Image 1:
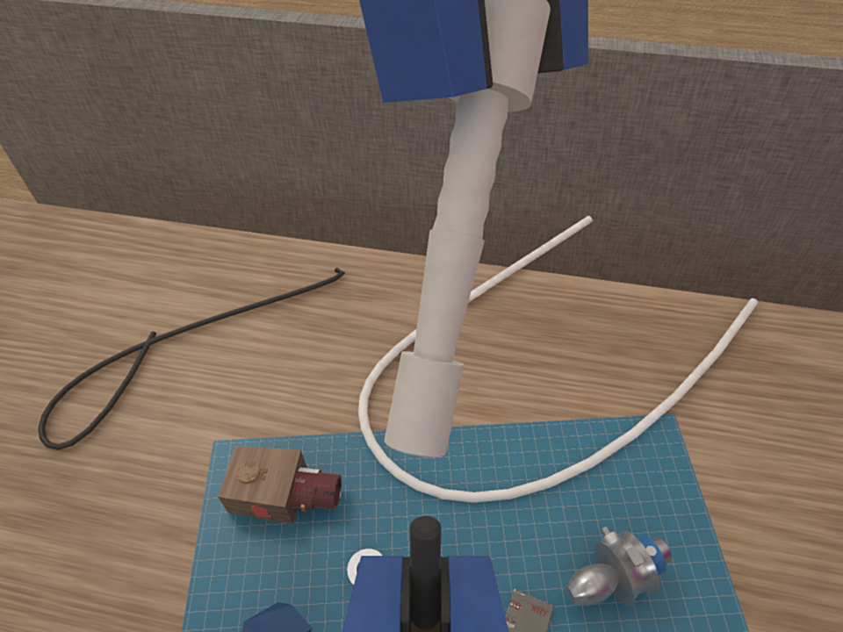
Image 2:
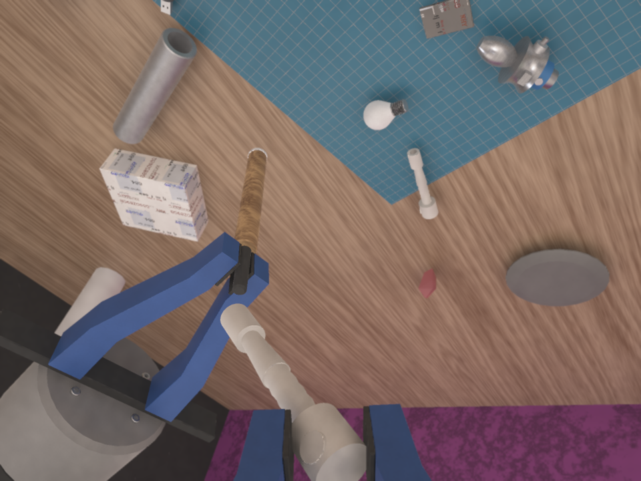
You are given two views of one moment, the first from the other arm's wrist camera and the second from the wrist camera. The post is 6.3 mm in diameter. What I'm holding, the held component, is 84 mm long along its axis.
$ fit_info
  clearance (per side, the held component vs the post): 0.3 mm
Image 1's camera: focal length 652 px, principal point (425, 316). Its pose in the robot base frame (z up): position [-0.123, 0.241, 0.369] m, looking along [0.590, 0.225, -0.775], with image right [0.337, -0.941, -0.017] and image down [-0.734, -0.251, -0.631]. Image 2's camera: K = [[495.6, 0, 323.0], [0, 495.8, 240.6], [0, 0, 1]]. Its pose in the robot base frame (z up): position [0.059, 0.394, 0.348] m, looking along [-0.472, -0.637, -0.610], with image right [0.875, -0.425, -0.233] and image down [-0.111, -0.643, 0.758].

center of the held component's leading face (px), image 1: (414, 447)
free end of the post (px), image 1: (425, 524)
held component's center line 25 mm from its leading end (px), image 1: (440, 317)
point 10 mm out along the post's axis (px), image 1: (425, 486)
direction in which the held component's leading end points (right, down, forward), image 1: [-0.19, 0.98, 0.04]
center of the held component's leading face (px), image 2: (234, 316)
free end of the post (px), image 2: (239, 291)
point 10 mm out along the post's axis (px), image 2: (237, 307)
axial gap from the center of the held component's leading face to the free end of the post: 18 mm
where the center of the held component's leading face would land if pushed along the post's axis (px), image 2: (238, 286)
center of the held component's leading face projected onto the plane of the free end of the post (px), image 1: (415, 516)
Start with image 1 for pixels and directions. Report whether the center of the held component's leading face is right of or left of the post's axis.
left
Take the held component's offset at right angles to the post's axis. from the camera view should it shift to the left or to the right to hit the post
to the right
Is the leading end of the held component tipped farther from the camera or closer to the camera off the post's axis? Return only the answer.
closer
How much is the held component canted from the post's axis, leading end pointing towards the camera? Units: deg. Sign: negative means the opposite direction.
27
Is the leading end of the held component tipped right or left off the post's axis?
left
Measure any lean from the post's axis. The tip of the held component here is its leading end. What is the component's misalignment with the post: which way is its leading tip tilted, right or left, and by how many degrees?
Left, 11 degrees
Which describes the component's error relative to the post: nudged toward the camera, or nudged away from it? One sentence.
It's nudged away from the camera.
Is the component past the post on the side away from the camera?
Yes
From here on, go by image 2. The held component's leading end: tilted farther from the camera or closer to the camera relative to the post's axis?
farther
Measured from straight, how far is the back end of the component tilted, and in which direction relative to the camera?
17°, toward the camera
